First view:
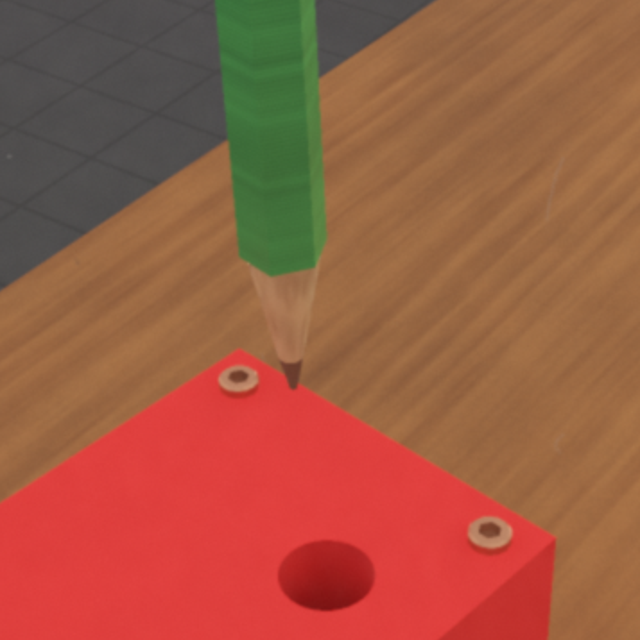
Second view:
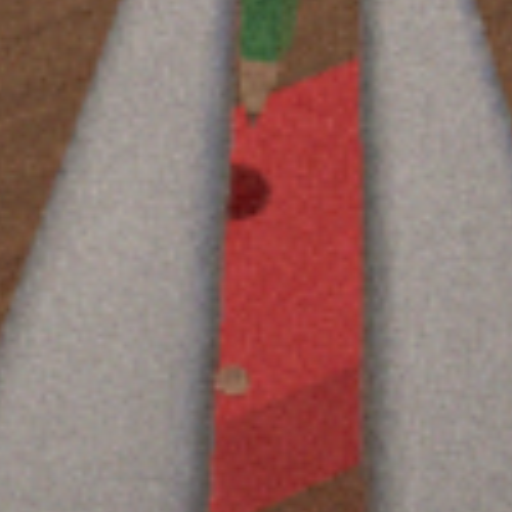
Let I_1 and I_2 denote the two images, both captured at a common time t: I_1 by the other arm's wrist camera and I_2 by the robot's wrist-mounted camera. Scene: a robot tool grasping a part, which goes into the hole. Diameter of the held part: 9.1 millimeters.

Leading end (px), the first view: (293, 387)
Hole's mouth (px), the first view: (326, 574)
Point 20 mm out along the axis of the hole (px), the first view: (324, 442)
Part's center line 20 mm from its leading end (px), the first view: (282, 243)
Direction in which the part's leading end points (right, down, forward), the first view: [0.03, 0.78, 0.63]
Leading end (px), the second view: (251, 125)
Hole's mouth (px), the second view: (237, 191)
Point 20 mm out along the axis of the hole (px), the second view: (237, 124)
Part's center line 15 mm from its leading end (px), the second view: (258, 61)
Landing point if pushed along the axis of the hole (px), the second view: (249, 211)
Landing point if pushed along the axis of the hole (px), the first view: (298, 556)
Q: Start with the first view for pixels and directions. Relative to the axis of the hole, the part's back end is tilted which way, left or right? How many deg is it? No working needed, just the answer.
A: Left, 2°
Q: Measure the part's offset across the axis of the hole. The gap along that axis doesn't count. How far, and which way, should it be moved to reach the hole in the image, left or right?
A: 3.2 mm right
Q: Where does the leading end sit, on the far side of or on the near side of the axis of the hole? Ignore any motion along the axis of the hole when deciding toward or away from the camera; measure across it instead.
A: Far side
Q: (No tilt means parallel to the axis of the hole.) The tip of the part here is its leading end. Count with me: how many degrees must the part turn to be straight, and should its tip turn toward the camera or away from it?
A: 4 degrees, toward the camera.
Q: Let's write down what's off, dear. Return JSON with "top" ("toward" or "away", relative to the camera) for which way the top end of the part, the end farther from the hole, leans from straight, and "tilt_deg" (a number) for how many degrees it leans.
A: {"top": "toward", "tilt_deg": 4}
